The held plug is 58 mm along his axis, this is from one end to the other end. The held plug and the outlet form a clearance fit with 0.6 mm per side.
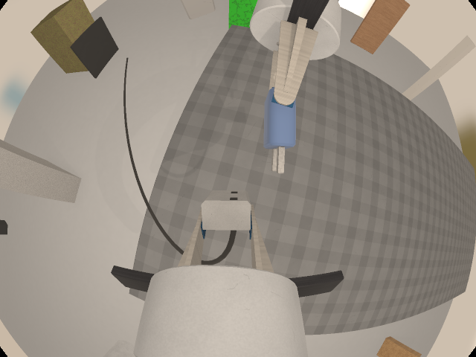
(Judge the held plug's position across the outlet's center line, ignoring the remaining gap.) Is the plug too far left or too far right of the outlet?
right
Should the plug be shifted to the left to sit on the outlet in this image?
Yes
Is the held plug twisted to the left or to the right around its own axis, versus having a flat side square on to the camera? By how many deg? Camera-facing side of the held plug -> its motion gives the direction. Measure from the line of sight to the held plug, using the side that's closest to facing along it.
right, 11 degrees
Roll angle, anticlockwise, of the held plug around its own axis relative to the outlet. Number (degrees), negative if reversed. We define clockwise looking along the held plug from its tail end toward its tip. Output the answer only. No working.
-1
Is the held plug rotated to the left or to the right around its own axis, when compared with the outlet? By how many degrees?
left, 1 degree
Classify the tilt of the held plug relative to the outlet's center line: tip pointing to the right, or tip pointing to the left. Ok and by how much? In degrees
left, 2 degrees
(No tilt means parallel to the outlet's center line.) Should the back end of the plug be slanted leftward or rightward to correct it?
It should be slanted leftward.
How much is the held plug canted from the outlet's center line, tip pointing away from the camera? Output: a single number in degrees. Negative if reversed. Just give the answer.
-1
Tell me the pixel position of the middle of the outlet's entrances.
x=234, y=195
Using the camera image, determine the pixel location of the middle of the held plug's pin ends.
x=276, y=172
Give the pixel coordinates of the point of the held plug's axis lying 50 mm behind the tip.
x=278, y=105
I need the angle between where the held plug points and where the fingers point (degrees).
13 degrees
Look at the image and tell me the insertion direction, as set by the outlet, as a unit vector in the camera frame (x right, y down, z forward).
[0.00, 0.99, 0.12]
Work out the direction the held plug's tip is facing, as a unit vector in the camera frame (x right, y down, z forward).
[-0.03, 0.99, 0.10]
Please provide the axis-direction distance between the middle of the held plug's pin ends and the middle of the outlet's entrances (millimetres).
17.2 mm
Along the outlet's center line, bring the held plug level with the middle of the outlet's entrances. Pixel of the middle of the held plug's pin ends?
x=276, y=195
